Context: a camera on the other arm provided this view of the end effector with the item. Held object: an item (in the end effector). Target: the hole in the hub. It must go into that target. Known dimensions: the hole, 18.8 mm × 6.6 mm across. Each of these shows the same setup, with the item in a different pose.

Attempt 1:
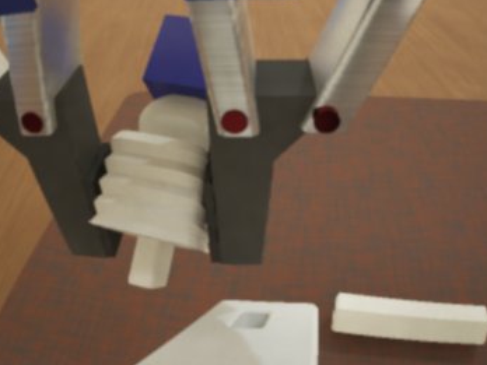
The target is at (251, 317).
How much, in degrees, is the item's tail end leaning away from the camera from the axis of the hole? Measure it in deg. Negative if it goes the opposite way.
+5
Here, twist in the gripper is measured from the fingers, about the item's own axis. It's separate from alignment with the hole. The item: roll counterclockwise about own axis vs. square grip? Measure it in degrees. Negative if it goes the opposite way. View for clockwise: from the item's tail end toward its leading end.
+1
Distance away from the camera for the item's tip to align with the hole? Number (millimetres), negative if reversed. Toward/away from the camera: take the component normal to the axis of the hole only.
-10.0
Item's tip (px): (148, 284)
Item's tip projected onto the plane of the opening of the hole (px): (147, 305)

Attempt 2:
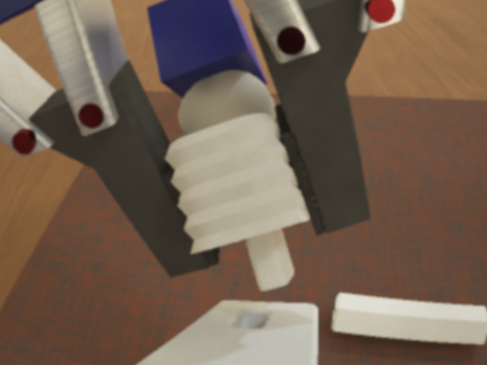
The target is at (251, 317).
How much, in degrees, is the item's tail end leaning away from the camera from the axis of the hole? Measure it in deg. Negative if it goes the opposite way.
+1
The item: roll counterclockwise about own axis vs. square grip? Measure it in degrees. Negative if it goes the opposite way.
0
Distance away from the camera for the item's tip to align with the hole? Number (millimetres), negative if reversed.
+1.6
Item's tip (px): (278, 281)
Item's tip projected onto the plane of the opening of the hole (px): (277, 320)

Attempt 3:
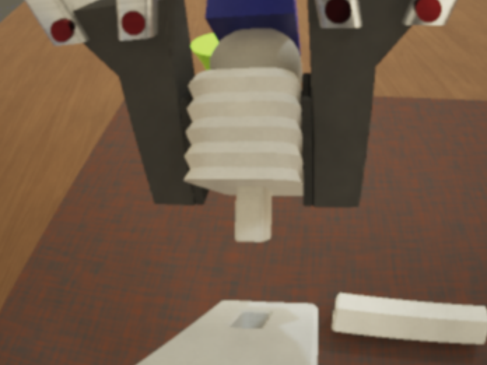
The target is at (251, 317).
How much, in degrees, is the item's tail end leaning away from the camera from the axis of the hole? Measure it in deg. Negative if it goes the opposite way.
0
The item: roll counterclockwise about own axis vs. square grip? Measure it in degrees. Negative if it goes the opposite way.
0
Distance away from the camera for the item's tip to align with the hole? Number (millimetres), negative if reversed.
0.0
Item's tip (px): (254, 239)
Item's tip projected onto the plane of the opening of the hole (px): (251, 317)

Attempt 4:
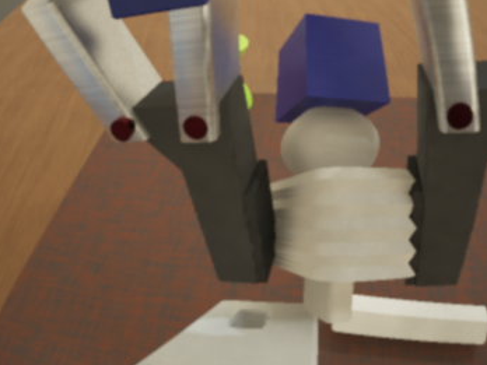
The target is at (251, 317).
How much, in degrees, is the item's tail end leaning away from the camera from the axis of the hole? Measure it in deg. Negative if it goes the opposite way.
0
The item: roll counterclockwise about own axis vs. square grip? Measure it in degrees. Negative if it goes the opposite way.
+27
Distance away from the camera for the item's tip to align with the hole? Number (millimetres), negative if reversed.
-4.2
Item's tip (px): (325, 315)
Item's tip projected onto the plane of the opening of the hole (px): (325, 315)

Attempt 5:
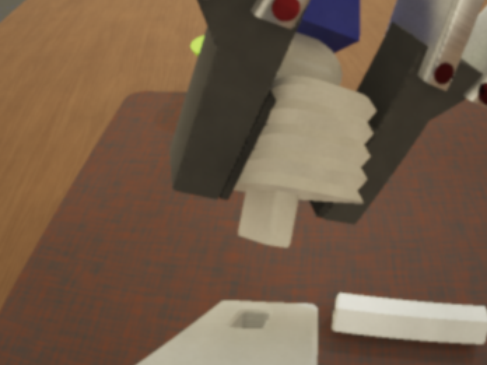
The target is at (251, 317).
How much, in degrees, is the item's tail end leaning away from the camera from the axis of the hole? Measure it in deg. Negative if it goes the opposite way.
-1
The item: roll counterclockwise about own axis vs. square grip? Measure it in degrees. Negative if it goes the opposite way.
-2
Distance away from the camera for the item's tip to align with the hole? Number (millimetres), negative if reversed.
-1.0
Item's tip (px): (261, 241)
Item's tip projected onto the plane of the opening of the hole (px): (258, 317)

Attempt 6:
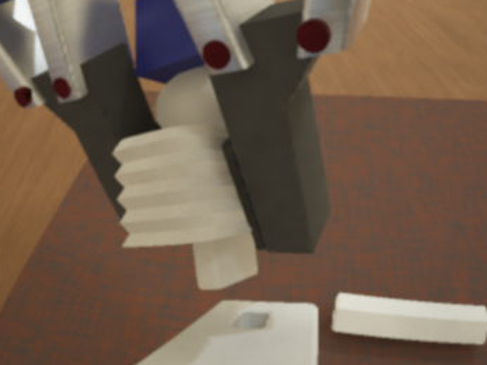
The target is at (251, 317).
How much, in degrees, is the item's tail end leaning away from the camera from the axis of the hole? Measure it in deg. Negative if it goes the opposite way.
-2
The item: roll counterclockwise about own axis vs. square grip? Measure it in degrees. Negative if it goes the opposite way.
0
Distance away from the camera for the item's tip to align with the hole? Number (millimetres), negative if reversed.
-0.1
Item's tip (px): (230, 280)
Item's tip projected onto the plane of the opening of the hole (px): (228, 317)
